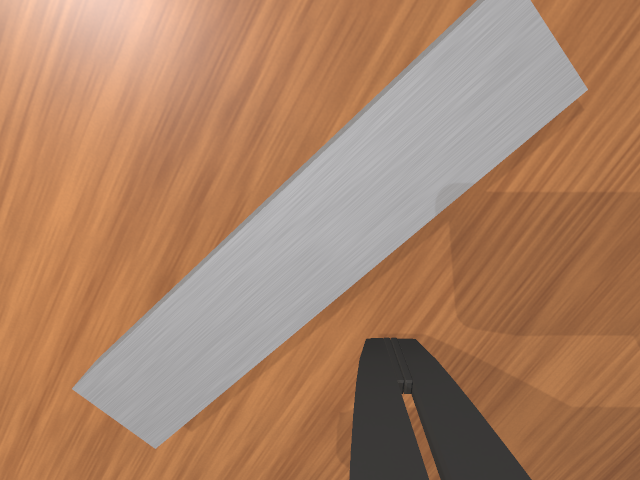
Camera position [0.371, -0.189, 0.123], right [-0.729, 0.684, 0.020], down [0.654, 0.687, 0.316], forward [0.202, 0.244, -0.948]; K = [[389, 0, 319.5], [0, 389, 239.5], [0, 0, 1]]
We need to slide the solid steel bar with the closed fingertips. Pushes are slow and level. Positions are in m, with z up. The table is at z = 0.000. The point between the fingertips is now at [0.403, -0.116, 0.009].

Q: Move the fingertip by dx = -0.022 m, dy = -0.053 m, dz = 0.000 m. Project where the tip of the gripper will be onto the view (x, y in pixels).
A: [332, 187]

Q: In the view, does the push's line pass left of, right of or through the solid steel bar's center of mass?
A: Right of it

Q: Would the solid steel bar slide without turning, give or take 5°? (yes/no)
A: no

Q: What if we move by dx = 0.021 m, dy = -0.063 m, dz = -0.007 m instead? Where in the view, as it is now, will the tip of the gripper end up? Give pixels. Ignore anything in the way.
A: [215, 249]

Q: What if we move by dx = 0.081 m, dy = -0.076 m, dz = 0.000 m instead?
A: [59, 346]

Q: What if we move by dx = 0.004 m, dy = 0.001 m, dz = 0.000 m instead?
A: [381, 351]

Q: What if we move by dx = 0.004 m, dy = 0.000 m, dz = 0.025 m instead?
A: [396, 401]
